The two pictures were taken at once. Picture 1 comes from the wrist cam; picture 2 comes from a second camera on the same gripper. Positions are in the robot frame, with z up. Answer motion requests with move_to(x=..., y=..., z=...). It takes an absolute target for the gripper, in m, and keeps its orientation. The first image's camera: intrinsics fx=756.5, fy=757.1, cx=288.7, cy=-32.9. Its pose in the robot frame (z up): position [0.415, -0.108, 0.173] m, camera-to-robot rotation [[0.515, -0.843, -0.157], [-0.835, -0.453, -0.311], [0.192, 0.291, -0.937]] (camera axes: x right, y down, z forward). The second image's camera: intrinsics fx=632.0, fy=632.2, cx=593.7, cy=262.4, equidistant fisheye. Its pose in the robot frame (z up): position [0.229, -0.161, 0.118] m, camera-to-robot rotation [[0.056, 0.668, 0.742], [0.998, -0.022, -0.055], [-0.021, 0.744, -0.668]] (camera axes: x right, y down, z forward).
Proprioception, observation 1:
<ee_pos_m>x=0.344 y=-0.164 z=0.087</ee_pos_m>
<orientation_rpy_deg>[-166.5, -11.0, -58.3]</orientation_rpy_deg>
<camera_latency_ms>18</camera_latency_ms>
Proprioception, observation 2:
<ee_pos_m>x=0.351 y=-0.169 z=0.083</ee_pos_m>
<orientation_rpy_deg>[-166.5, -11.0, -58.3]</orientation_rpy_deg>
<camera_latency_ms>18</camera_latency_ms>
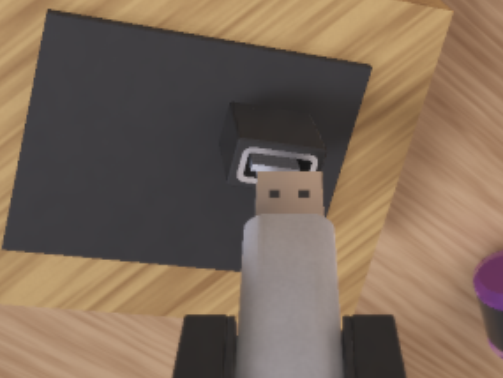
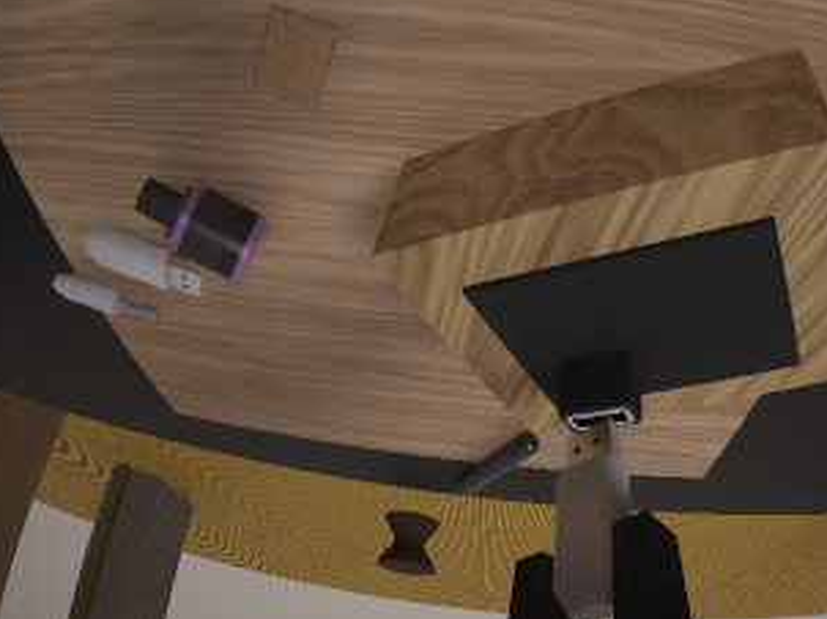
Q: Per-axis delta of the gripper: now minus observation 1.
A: x=0.007 y=-0.005 z=-0.004
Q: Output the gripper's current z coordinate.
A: 0.083
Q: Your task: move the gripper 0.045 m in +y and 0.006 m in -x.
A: move_to(x=0.345, y=-0.124, z=0.083)
